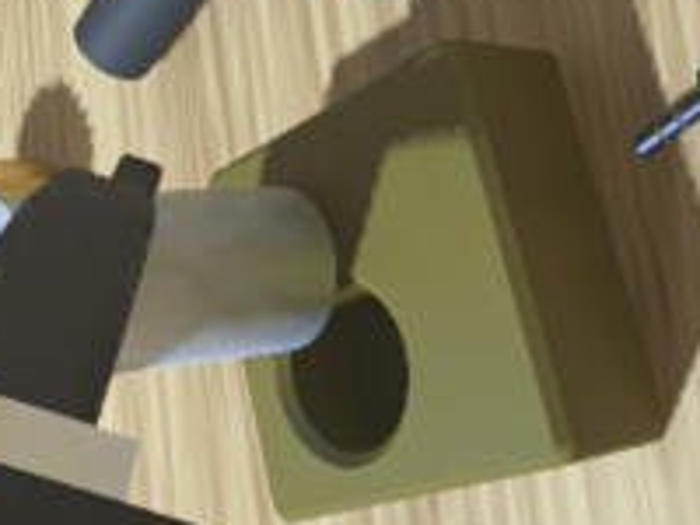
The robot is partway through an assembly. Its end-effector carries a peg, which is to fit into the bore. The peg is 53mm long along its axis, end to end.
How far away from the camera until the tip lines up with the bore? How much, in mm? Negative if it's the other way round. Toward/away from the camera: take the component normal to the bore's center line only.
-8
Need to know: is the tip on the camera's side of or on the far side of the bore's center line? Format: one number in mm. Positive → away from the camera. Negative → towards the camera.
+8
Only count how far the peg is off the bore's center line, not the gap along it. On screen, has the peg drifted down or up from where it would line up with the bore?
Up
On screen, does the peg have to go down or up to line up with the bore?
Down
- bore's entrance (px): (337, 368)
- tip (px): (281, 268)
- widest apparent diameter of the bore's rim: 174 px
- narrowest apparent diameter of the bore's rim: 117 px
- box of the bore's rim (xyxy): [281, 283, 399, 455]
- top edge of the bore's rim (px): (328, 282)
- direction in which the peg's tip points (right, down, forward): [0.76, 0.00, 0.65]
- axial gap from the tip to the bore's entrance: 2 mm
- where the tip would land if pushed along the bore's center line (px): (292, 267)
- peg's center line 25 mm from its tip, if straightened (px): (155, 275)
